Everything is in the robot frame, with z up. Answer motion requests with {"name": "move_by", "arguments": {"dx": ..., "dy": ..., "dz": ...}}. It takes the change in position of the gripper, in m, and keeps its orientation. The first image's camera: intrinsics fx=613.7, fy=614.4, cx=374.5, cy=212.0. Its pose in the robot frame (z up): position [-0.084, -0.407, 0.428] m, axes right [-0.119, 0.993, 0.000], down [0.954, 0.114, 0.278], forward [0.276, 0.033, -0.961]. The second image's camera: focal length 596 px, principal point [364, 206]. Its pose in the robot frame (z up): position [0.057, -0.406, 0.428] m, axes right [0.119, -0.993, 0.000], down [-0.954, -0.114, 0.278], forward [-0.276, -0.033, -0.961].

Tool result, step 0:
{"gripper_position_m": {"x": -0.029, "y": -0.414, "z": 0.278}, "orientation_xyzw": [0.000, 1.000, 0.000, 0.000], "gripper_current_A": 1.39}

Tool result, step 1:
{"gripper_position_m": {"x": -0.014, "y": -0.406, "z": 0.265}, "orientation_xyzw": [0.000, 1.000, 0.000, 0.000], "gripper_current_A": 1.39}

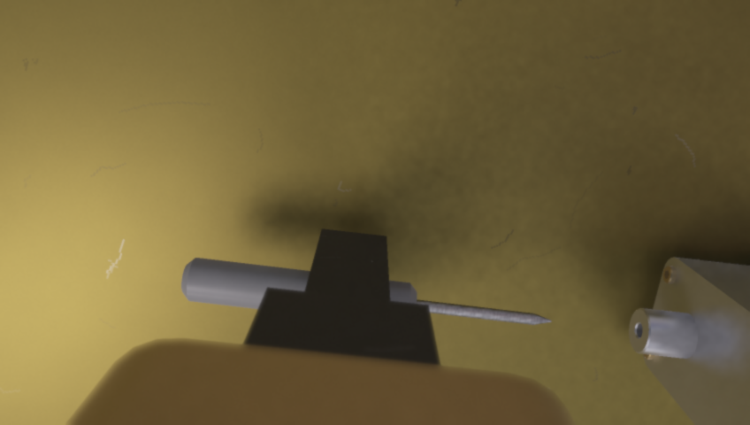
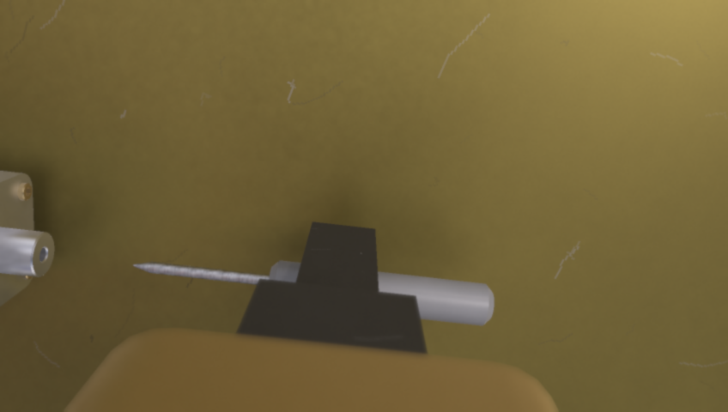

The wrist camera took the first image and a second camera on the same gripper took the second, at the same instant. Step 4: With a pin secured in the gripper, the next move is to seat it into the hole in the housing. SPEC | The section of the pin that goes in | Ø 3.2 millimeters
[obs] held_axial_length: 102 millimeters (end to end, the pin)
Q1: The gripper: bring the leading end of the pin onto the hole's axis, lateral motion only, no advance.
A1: {"name": "move_by", "arguments": {"dx": 0.000, "dy": 0.000, "dz": 0.000}}
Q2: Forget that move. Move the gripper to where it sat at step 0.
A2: {"name": "move_by", "arguments": {"dx": -0.015, "dy": -0.008, "dz": 0.013}}
